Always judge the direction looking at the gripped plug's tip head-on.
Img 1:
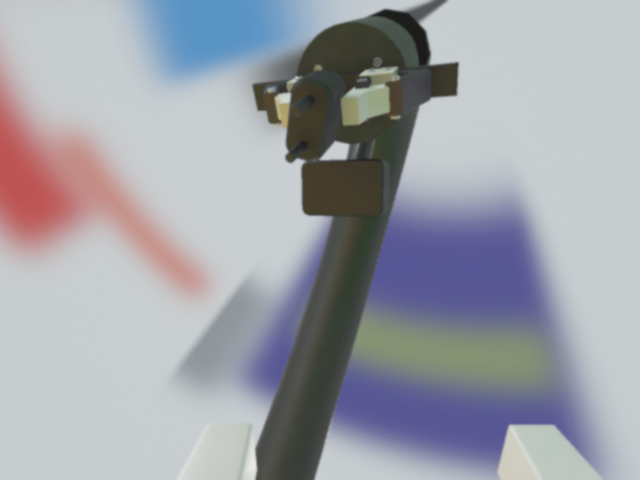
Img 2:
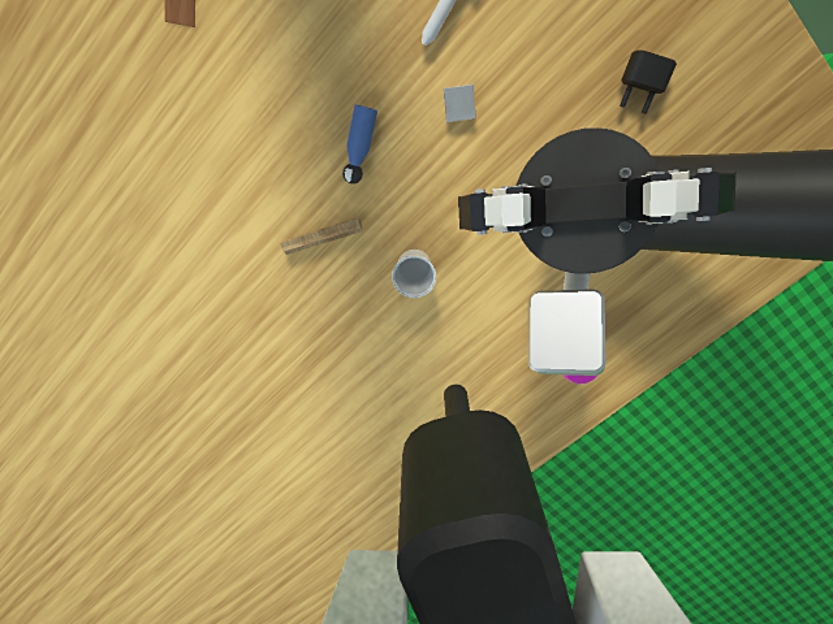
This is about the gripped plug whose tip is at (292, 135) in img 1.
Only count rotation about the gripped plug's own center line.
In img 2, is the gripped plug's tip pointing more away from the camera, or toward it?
Away
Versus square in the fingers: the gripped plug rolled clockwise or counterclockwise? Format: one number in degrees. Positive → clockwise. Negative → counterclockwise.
17
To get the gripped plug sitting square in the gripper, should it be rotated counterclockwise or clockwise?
Counterclockwise
